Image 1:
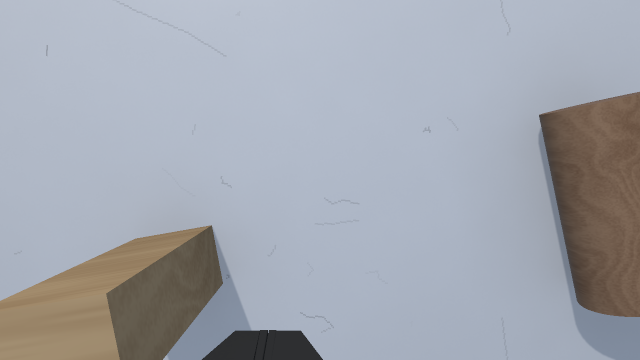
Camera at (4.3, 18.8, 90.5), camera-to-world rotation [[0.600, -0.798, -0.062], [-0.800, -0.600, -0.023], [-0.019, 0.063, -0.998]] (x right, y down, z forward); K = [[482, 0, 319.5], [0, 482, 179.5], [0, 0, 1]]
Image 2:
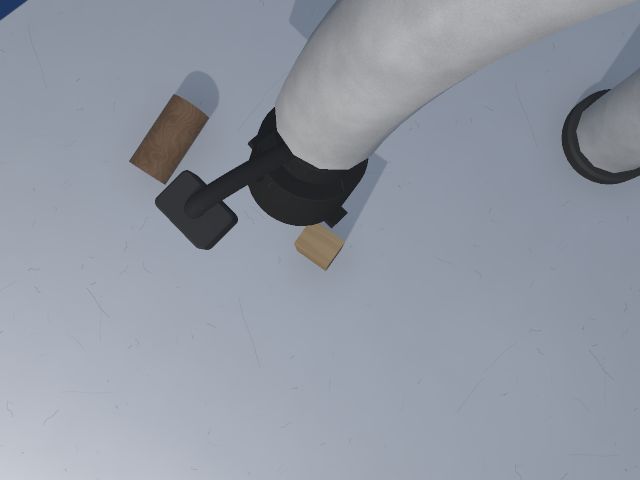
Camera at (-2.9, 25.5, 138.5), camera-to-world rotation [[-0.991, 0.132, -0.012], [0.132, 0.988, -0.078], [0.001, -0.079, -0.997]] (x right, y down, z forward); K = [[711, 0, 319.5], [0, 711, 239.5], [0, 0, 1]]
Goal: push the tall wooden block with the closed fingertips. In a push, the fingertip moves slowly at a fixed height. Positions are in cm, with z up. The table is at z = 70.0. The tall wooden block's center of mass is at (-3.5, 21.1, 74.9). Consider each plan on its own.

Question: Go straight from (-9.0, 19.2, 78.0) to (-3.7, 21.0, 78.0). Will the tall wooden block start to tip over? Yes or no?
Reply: Yes

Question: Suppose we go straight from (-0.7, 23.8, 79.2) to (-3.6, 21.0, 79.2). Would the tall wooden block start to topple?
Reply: Yes.
